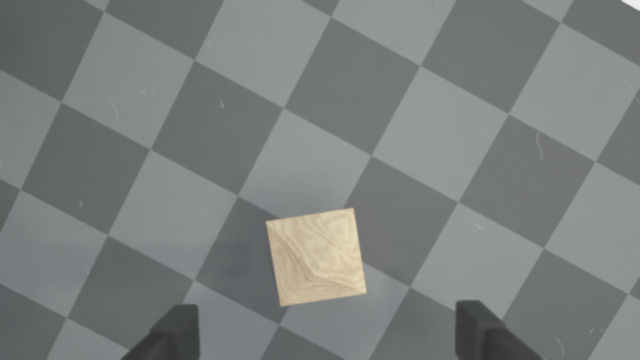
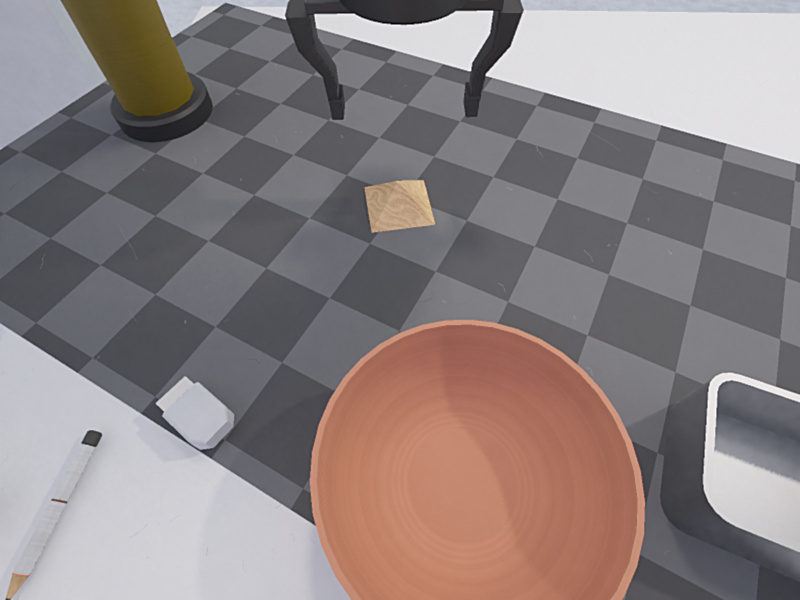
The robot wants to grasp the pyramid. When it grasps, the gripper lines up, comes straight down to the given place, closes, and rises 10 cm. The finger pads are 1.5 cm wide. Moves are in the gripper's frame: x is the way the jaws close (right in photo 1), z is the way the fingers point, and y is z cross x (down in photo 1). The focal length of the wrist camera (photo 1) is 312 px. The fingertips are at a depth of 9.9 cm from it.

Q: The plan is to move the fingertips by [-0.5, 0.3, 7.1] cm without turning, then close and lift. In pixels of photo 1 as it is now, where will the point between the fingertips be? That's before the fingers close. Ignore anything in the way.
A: [316, 264]

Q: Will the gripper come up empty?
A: Yes.
